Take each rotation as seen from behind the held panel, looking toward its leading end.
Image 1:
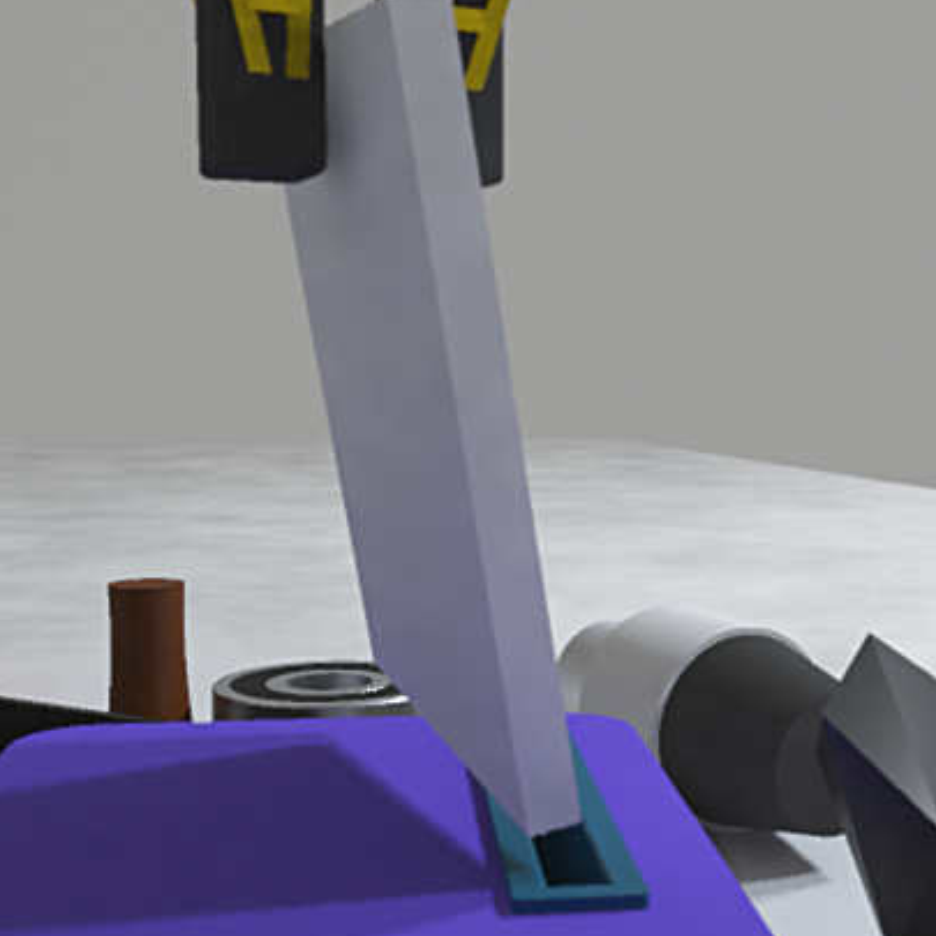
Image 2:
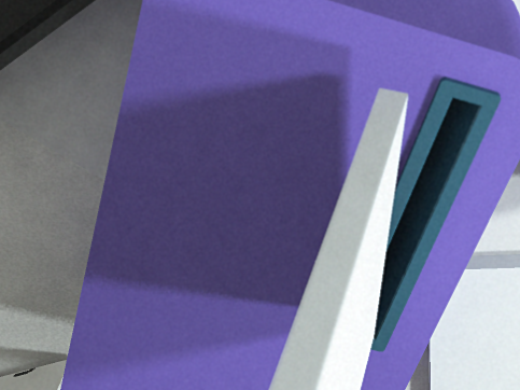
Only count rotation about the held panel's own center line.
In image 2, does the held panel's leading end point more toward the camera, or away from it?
away

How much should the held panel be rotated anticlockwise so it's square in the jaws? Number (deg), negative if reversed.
4

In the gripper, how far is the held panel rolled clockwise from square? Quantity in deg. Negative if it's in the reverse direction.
4
